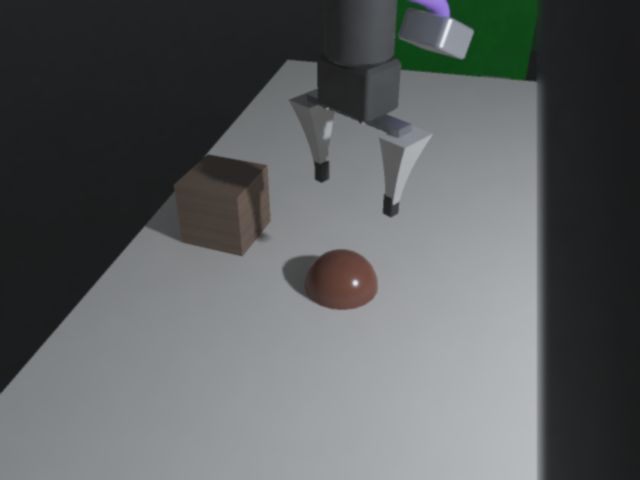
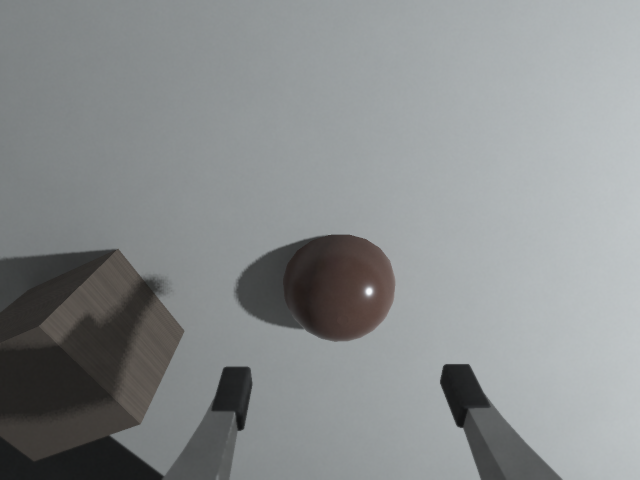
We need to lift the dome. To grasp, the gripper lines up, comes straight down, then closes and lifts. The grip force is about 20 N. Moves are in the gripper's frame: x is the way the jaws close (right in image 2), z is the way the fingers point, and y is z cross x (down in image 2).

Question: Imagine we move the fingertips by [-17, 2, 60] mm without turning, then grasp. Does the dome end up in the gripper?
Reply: No.
